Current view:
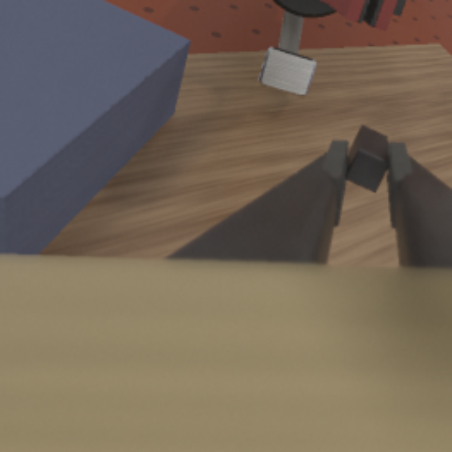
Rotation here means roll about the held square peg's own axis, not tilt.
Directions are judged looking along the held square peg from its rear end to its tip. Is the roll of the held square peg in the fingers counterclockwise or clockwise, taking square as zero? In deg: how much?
23° clockwise
